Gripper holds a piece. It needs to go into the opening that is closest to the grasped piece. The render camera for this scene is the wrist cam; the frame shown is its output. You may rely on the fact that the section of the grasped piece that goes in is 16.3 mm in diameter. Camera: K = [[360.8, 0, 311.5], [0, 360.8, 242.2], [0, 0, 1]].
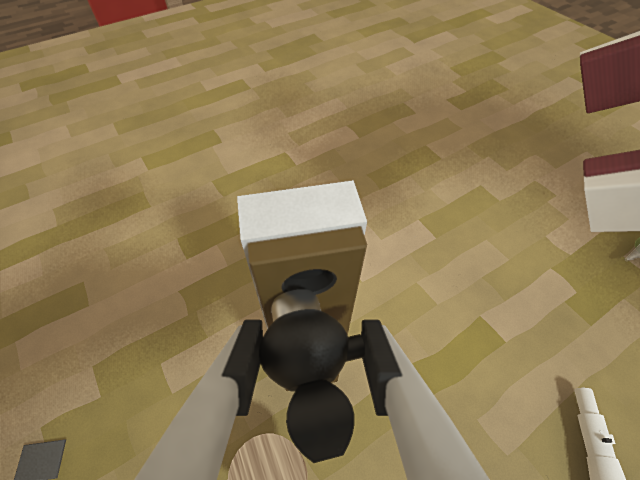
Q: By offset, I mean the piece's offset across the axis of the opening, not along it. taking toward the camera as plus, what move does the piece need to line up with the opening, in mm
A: +7 mm

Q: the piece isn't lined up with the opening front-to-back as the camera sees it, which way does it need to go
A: forward, toward the camera

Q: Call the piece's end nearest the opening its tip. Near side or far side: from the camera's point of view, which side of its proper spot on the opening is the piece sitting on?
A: Far side

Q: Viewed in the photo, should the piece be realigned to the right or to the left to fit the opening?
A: Right

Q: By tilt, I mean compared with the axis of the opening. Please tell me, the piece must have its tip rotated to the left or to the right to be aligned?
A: To the right.

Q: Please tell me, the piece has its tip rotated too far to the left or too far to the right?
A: Too far to the left.

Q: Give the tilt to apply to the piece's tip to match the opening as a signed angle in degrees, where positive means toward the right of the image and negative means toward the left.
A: +2°

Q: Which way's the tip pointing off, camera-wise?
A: Toward the camera.

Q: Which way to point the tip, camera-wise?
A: Away from the camera.

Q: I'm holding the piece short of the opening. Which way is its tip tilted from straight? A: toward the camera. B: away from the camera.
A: A
